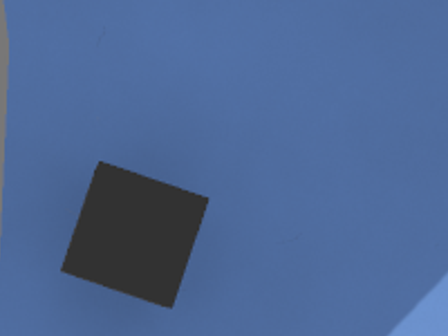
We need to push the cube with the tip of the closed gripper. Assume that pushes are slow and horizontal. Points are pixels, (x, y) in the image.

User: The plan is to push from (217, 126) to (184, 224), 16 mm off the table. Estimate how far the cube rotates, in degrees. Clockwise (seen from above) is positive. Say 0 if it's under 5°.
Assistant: 38

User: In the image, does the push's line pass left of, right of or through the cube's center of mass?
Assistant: Right of it

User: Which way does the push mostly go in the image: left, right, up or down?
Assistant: down
